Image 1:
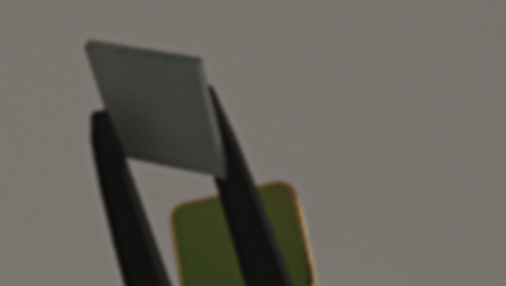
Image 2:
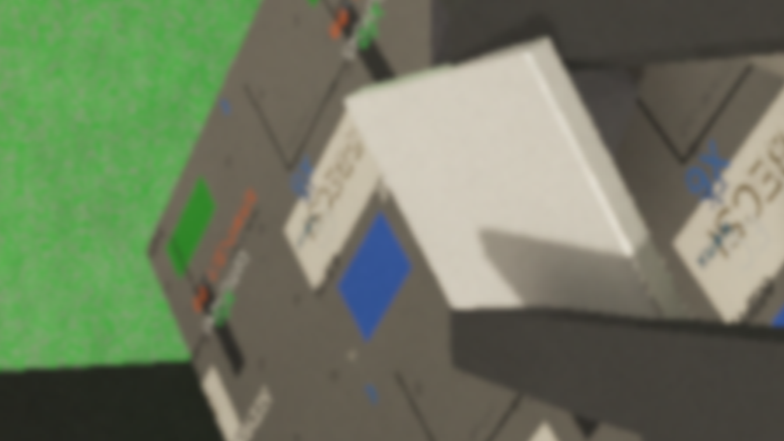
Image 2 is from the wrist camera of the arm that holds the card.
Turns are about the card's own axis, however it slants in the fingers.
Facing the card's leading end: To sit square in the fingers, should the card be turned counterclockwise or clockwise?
counterclockwise
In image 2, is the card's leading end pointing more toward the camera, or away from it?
away
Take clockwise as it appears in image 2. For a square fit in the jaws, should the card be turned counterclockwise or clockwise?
clockwise
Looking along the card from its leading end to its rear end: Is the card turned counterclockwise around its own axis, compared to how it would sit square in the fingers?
no
